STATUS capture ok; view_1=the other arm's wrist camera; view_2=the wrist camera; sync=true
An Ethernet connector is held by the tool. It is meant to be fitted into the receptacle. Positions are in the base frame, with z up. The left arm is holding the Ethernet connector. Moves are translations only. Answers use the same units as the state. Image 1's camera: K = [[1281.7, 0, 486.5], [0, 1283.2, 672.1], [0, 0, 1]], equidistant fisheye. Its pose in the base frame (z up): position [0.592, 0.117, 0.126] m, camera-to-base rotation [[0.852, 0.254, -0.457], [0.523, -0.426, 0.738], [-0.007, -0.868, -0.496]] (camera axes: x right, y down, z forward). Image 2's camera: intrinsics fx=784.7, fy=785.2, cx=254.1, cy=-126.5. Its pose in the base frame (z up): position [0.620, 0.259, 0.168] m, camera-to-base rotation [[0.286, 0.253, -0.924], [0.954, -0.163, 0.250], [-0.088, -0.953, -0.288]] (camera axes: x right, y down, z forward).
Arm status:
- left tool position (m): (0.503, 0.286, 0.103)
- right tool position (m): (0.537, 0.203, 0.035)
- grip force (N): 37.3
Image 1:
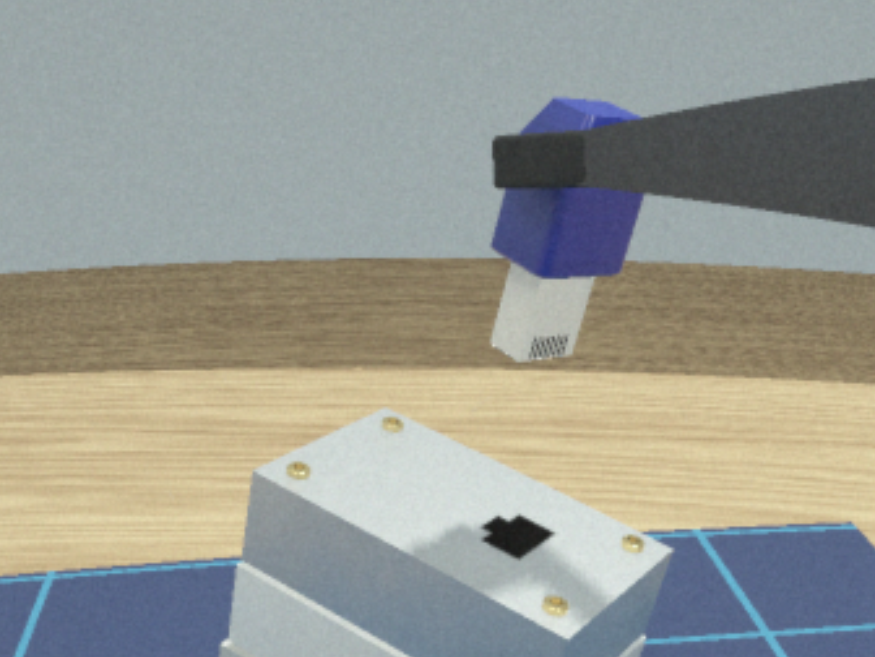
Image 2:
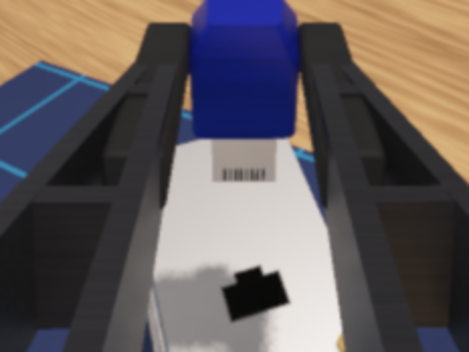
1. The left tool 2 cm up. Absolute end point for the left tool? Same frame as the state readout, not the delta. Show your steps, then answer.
Now at (0.503, 0.286, 0.103)
Move by (0.000, 0.000, 0.020)
x: 0.503 + 0.000 = 0.503
y: 0.286 + 0.000 = 0.286
z: 0.103 + 0.020 = 0.123
Final answer: (0.503, 0.286, 0.123)

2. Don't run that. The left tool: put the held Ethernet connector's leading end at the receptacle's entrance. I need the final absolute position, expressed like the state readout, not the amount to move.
(0.501, 0.286, 0.071)

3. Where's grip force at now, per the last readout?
37.3 N
